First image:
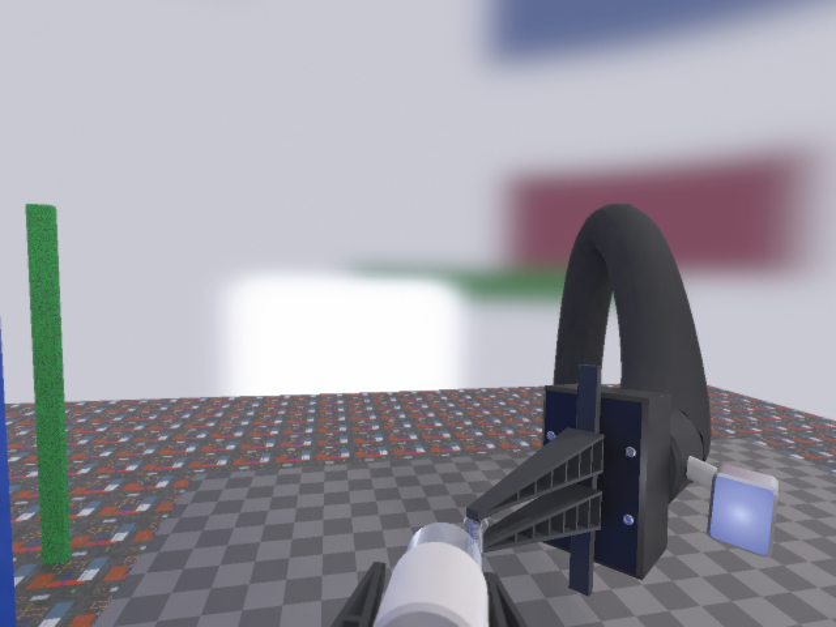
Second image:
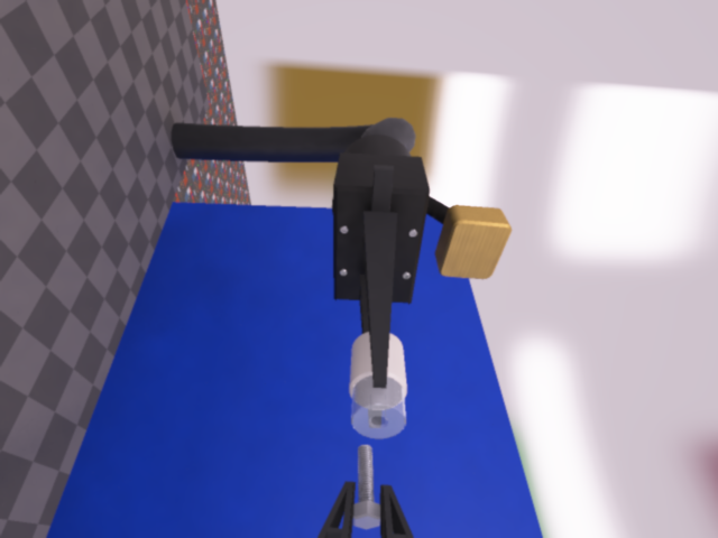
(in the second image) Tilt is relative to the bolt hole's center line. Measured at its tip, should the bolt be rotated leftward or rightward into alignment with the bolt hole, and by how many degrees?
Rightward, 2°

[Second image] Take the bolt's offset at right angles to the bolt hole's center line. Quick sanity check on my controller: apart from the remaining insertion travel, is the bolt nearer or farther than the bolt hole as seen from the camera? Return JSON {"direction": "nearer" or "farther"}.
{"direction": "nearer"}

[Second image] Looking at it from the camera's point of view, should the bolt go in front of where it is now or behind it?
behind

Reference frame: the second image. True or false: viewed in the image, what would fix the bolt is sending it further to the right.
True

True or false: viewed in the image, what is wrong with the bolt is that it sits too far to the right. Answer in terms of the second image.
False
